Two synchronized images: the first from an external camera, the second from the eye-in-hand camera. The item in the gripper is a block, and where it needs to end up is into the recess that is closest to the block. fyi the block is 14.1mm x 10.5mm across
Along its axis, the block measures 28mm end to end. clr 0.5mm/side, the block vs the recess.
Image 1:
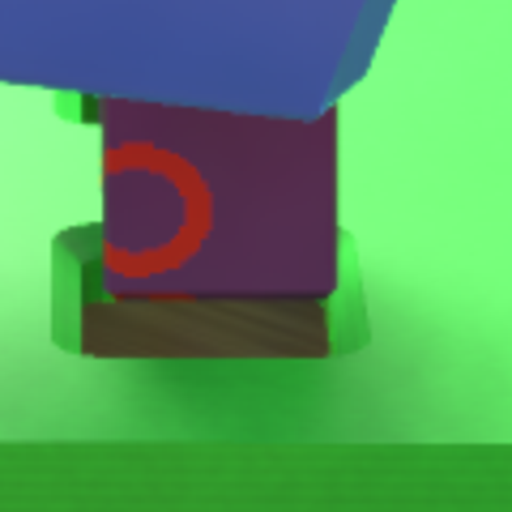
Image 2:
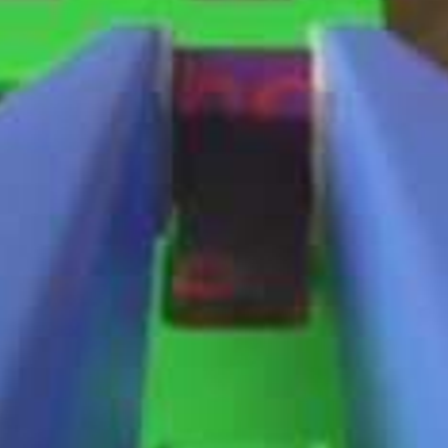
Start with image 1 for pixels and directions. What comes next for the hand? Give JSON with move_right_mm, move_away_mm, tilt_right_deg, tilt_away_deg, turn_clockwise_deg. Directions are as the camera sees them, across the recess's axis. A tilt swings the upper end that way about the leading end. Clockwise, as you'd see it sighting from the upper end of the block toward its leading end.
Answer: {"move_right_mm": -0.5, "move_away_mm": 0.1, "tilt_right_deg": 0, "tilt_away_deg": 0, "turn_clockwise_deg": 0}
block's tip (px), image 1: (216, 251)
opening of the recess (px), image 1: (206, 286)
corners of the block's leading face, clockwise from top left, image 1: (114, 204), (310, 203), (324, 300), (116, 300)
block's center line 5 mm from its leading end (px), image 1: (215, 151)
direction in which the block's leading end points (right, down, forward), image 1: [0.07, 0.94, 0.32]
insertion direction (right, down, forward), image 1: [0.07, 0.94, 0.32]
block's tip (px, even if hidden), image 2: (242, 266)
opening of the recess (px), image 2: (241, 280)
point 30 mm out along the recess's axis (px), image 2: (241, 80)
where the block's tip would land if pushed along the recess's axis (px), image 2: (242, 277)
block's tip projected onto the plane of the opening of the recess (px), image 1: (216, 287)
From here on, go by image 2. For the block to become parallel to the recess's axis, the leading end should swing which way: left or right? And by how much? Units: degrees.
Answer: 0 deg
